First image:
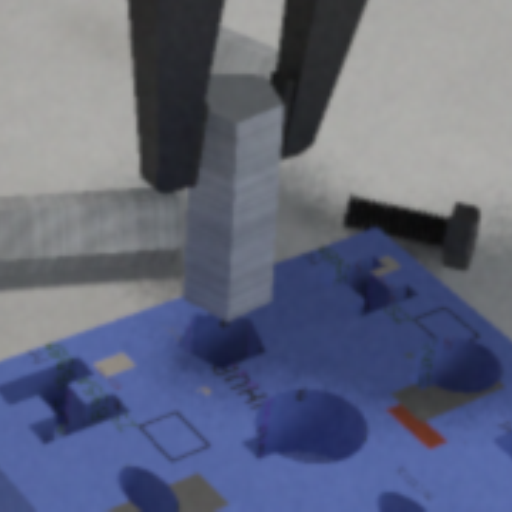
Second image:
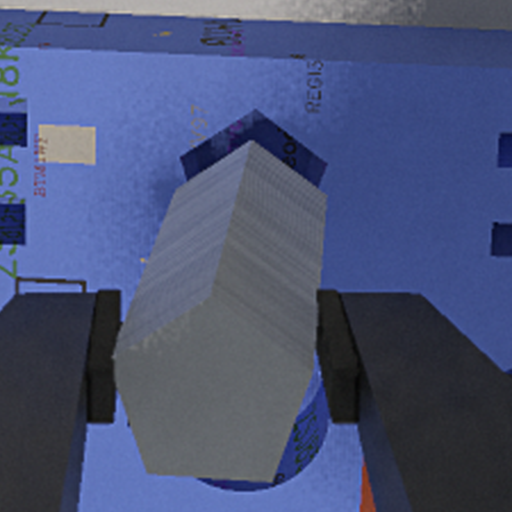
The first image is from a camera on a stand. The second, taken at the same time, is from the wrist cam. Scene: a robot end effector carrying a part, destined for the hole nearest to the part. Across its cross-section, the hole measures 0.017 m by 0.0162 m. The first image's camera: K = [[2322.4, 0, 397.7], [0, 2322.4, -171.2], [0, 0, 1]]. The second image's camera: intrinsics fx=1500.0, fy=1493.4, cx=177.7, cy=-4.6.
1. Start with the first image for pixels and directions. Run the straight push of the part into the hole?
Not yet. Swing the part's tail end 3° to the right and 3° further from the camera, pivoting on its leading end. Then push it straight in.
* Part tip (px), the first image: (227, 291)
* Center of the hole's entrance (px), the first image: (221, 339)
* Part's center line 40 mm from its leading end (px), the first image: (236, 114)
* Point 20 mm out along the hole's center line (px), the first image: (232, 252)
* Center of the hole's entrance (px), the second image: (252, 183)
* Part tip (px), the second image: (250, 215)
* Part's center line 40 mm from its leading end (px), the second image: (214, 376)
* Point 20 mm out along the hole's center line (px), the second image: (251, 243)
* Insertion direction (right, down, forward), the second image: [0.05, -0.19, 0.98]
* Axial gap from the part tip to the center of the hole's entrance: 11.3 mm
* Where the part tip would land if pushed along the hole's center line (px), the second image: (251, 183)
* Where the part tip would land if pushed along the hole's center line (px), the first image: (221, 340)
